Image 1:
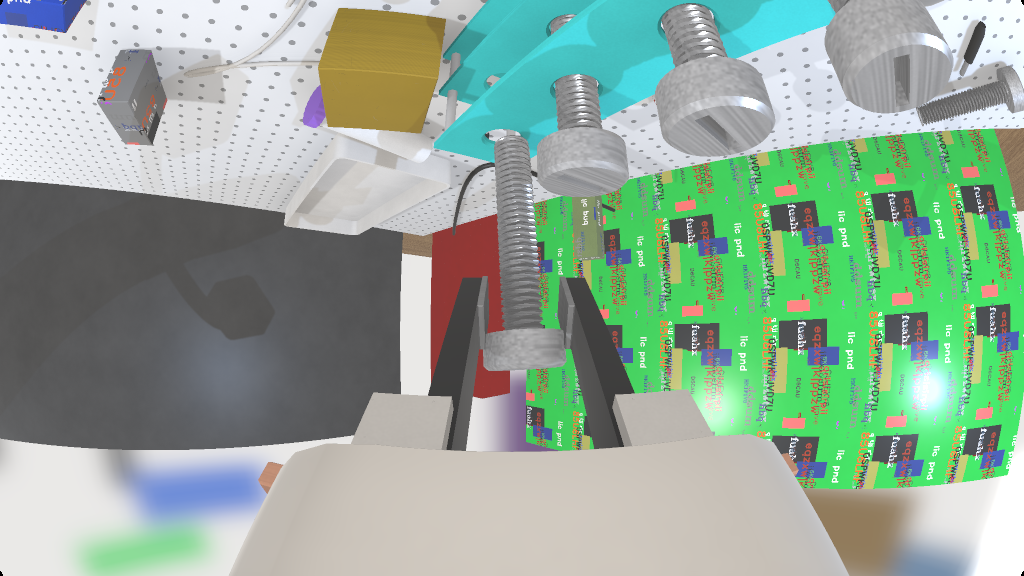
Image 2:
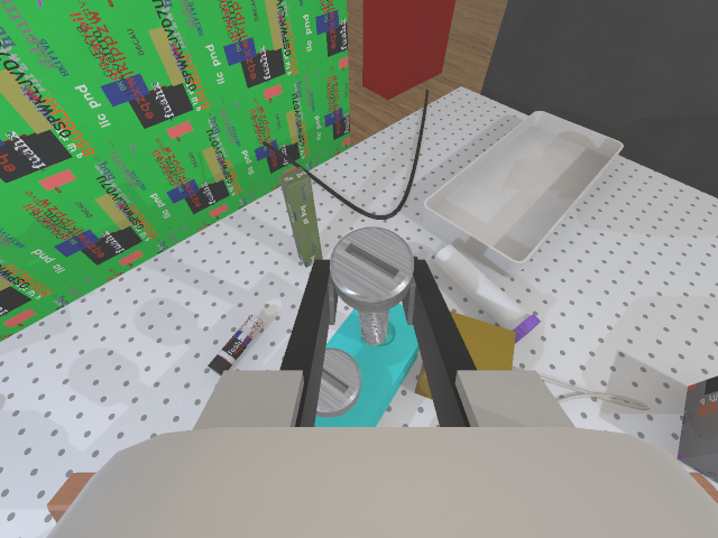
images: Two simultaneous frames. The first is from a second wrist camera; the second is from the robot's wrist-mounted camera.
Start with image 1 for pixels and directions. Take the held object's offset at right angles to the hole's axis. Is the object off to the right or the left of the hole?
It's off to the right.

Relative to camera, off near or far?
Near

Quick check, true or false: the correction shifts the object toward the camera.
False

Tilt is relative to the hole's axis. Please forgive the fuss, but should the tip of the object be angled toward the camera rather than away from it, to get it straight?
Yes

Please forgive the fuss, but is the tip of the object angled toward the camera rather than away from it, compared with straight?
No

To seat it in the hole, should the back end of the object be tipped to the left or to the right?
left

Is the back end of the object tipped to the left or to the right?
right
